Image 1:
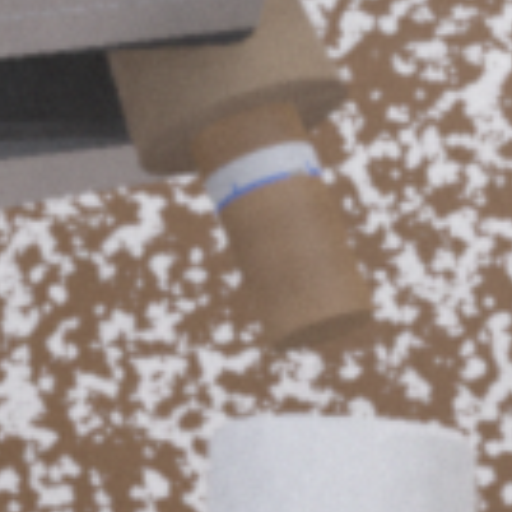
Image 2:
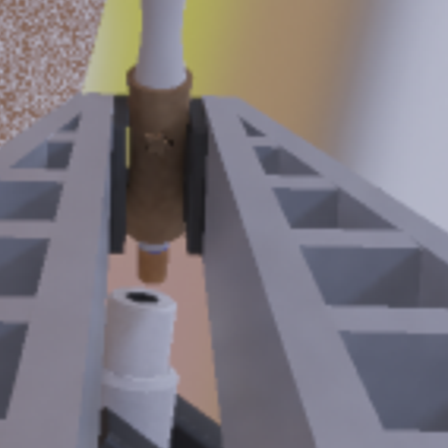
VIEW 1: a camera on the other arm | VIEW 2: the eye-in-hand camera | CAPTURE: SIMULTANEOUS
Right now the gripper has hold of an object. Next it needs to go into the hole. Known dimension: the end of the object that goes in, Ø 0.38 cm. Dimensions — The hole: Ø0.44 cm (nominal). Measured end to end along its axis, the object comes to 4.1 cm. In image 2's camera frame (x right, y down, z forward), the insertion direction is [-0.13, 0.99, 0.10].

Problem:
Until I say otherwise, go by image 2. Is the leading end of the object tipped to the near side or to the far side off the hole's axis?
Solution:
far side
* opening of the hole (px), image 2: (142, 297)
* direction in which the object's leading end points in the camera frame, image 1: [0.28, 0.88, -0.38]
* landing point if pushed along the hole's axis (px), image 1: (322, 427)
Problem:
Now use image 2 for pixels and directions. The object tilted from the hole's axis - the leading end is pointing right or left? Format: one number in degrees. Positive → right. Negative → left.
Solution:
5
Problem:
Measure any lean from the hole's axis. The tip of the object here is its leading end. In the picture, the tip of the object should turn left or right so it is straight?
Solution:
left
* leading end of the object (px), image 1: (323, 331)
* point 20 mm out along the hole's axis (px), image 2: (164, 140)
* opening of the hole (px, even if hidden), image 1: (340, 431)
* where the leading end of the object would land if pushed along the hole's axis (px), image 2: (148, 300)
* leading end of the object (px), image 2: (151, 275)
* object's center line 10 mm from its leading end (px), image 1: (218, 67)
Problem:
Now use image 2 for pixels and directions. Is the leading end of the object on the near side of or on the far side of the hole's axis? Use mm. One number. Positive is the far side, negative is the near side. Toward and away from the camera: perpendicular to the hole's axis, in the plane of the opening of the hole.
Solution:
-0.7
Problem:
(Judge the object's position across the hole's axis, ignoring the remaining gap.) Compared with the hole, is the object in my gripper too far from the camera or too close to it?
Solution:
It's too close to the camera.
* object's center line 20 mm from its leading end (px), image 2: (157, 137)
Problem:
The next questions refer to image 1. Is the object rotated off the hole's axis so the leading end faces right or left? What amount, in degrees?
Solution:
22° right
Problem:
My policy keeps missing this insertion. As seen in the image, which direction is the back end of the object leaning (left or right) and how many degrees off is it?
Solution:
Left, 22 degrees
